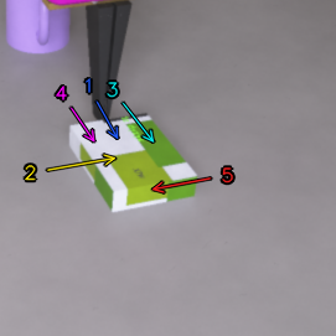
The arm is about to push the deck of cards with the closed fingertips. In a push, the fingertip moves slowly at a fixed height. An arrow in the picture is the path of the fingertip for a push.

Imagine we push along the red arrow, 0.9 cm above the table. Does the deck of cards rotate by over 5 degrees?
Yes.

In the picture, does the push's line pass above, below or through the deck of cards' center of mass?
Below it

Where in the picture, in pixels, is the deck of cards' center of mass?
[130, 159]

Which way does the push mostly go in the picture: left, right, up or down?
left

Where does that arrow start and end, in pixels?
From [210, 178] to [153, 189]
